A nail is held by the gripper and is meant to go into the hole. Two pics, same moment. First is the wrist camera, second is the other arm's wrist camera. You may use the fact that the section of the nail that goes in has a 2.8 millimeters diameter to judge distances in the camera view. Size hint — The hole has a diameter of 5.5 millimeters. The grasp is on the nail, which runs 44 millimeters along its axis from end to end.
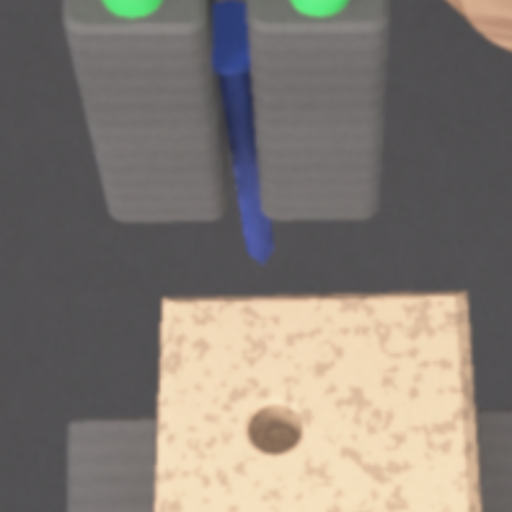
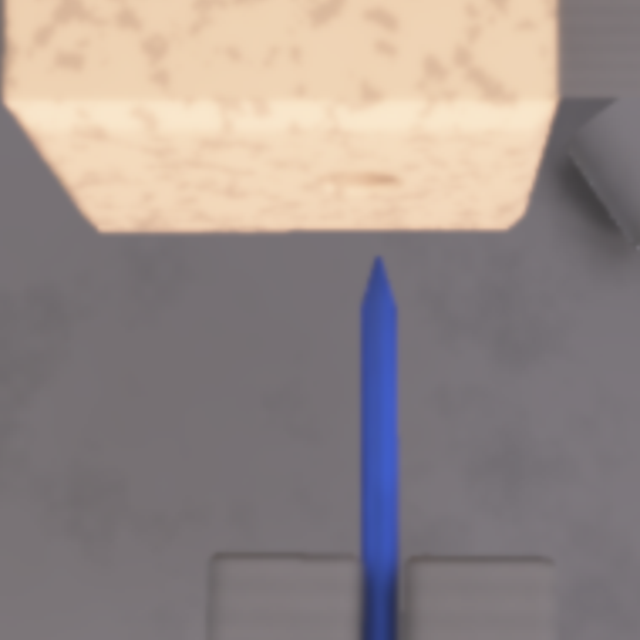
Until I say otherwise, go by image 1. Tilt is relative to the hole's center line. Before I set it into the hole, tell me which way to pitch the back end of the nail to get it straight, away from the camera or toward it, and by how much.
Away from the camera by 7.6°

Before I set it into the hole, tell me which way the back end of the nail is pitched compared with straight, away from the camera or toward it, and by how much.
Toward the camera by 7.6°

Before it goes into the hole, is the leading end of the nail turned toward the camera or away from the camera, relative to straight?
away

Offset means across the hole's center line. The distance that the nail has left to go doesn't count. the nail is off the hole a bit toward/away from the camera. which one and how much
away, 18.3 mm

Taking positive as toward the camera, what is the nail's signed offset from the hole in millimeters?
-18.3 mm
